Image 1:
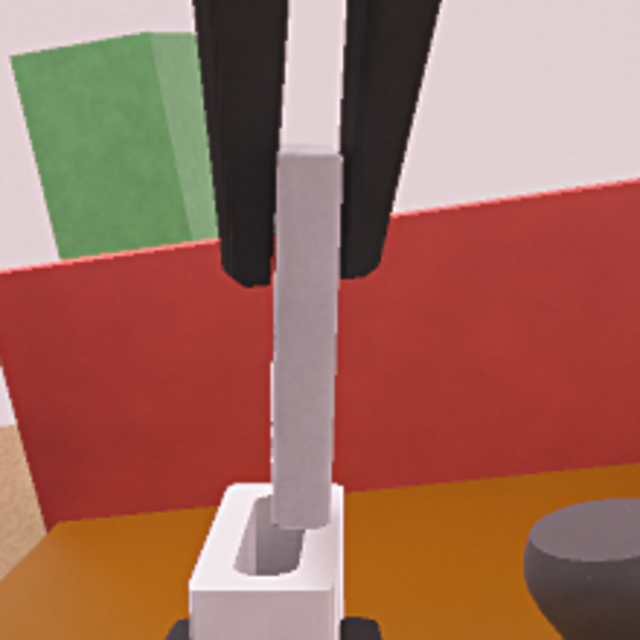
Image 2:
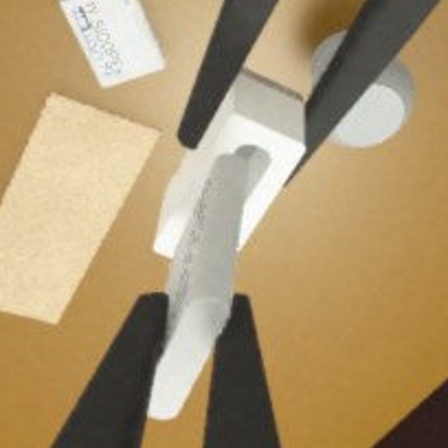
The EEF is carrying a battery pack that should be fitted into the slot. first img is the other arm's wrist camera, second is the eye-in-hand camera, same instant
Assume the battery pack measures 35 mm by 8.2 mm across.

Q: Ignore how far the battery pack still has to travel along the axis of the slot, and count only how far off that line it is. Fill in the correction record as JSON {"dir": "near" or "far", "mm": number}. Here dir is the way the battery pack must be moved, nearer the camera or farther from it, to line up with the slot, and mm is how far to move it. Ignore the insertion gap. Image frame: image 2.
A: {"dir": "far", "mm": 1.4}
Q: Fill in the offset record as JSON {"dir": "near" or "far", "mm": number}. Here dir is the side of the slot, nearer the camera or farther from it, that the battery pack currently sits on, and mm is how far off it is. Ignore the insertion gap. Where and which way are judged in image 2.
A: {"dir": "near", "mm": 1.4}
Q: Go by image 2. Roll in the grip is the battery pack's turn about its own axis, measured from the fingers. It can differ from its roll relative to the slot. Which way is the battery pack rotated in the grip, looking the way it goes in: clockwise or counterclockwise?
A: clockwise
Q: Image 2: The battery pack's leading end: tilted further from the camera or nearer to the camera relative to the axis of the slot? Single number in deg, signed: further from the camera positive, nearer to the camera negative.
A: 1.5
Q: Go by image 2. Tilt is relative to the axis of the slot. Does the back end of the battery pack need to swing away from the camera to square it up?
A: Yes
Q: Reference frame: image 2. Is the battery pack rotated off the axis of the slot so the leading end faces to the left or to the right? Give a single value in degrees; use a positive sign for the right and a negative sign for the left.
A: 2.2
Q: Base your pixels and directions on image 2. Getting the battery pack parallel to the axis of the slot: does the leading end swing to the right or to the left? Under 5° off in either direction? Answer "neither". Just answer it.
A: neither
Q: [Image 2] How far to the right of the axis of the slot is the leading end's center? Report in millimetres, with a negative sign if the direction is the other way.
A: -3.5
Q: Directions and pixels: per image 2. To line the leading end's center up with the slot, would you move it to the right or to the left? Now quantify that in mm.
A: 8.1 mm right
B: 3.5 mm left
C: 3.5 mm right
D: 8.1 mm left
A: C
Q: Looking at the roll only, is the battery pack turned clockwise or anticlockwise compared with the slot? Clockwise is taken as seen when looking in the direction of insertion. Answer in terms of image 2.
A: anticlockwise
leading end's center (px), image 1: (298, 489)
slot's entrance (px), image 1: (274, 531)
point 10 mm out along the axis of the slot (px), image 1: (272, 468)
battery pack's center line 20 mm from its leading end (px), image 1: (301, 359)
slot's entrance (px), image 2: (226, 200)
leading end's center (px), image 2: (210, 211)
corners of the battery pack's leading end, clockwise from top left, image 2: (220, 147), (253, 160), (201, 268), (170, 257)
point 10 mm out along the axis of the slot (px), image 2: (223, 225)
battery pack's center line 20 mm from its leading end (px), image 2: (200, 264)
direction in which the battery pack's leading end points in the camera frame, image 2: [0.03, -0.56, 0.83]
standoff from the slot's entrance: 6.7 mm
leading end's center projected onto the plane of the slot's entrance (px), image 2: (212, 194)
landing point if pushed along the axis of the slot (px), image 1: (299, 531)
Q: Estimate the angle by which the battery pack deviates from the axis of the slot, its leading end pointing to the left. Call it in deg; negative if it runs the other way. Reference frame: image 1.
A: 2.5
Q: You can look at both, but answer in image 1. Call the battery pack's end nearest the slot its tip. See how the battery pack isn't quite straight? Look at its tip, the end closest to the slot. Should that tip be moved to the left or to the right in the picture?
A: Right
